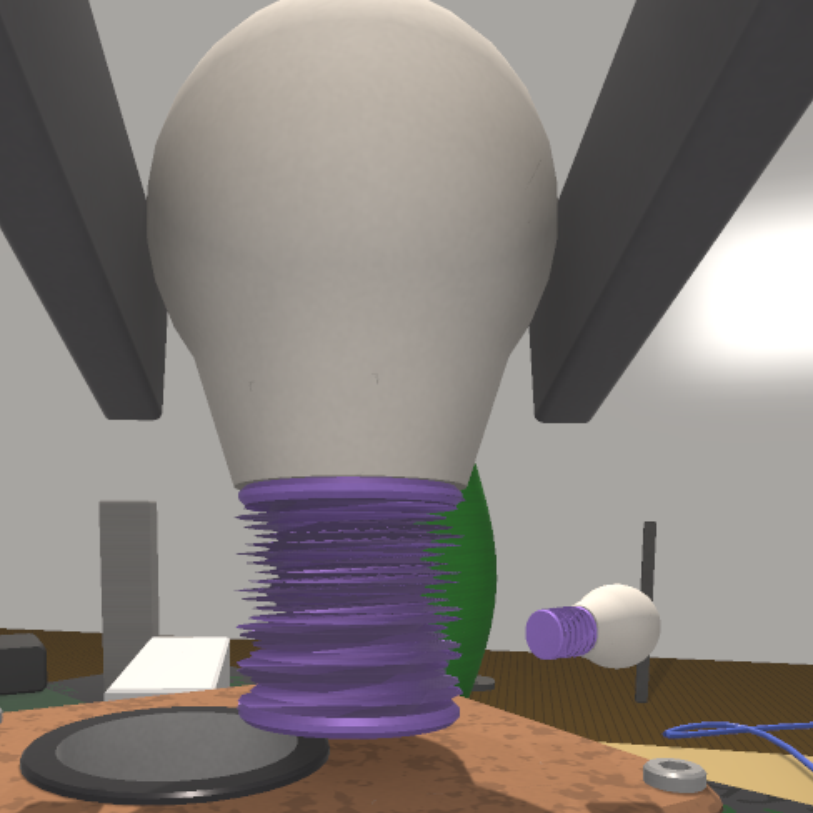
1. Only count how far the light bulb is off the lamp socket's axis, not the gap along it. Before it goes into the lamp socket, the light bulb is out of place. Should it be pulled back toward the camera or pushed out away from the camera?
Pushed out

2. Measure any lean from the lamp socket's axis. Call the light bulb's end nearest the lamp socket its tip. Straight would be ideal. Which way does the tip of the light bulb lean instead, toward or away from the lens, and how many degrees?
Toward the lens, 5°

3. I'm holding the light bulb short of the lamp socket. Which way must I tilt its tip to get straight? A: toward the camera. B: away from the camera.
B

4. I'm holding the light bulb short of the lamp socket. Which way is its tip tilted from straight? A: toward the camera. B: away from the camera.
A

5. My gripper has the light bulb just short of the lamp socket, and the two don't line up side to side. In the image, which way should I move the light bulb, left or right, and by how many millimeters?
Left, 19.2 mm

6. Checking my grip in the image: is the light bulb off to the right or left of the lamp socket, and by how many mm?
Right, 19.2 mm
